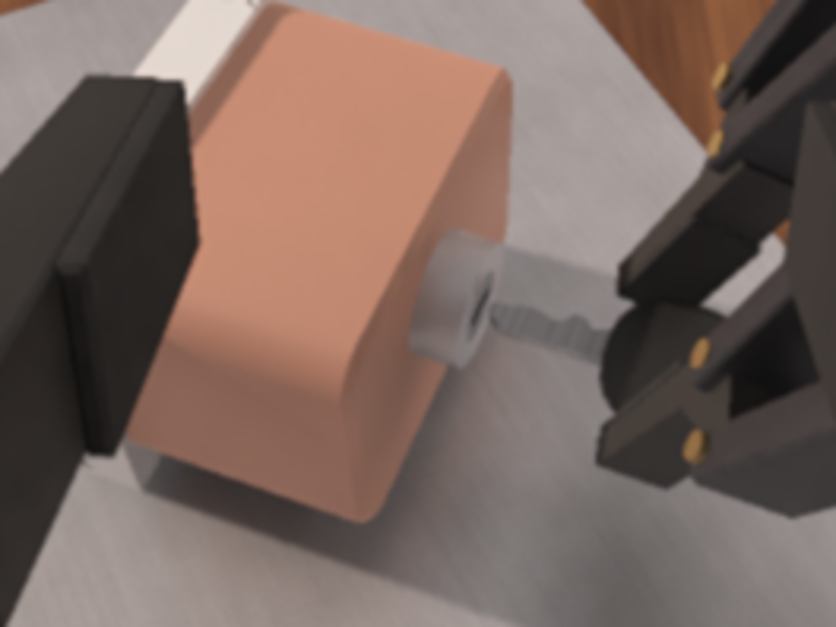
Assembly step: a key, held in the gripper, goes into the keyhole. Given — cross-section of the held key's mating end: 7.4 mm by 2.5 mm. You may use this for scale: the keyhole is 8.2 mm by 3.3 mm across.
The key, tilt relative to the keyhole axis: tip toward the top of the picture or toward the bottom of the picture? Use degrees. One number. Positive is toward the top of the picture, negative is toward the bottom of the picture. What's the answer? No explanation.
0
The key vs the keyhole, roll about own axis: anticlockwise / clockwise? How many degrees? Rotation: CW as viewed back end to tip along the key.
Can't tell exactly from this view: probably between 28 degrees clockwise and 8 degrees anticlockwise. I'd look again from closer, or from another side.
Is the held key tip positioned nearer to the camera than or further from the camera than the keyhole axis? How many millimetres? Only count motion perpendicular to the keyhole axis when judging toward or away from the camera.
Hard to tell from this view: somewhere between 3.0 mm nearer and 10.0 mm further. I'd look again from closer, or from another side.
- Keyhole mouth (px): [480, 305]
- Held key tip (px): [490, 309]
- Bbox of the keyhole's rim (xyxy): [471, 282, 488, 329]
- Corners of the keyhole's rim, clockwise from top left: [488, 282], [488, 293], [471, 329], [471, 318]
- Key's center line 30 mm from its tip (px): [652, 360]
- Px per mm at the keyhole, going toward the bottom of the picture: 5.6
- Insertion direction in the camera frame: [-0.94, -0.30, 0.16]
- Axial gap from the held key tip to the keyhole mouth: 2.0 mm
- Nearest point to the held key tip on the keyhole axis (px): [490, 309]
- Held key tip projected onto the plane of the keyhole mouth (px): [480, 306]
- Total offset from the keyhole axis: 0.0 mm
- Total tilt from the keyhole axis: 0 degrees
